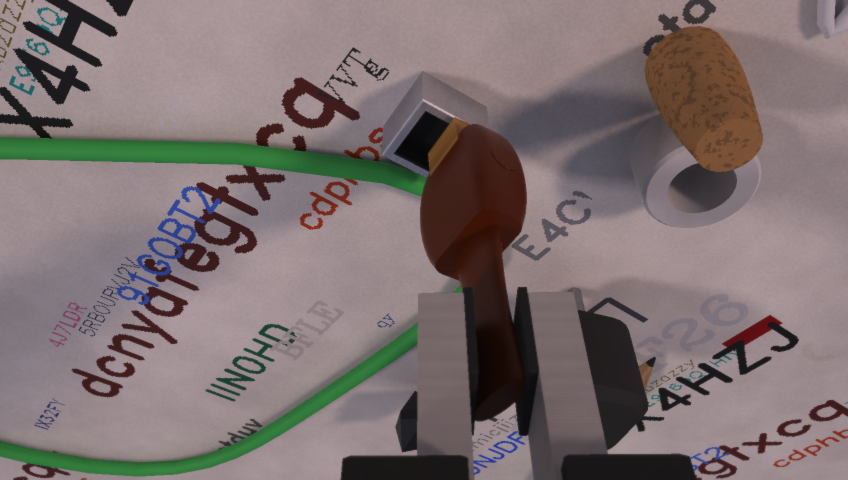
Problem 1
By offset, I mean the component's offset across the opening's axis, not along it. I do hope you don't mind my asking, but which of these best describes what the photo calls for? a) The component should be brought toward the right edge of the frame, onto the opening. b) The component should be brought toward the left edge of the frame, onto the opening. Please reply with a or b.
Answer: b
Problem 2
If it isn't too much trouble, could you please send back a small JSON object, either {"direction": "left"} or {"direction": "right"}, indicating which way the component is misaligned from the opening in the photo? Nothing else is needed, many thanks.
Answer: {"direction": "right"}
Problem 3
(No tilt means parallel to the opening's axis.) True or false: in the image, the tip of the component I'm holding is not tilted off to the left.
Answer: False
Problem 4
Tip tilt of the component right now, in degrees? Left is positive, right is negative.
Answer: +3°
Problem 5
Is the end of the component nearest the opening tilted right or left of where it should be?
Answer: left
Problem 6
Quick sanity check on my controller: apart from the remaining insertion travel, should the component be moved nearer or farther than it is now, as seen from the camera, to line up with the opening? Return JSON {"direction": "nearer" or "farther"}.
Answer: {"direction": "farther"}
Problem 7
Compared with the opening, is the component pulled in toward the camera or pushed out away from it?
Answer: Pulled in
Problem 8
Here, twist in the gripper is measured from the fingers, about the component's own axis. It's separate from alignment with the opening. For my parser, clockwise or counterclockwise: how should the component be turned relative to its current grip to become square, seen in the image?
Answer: counterclockwise
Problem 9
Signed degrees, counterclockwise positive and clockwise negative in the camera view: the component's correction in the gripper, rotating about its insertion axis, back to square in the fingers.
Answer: 31°
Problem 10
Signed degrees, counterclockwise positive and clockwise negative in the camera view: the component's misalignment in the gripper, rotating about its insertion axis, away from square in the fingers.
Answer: -31°
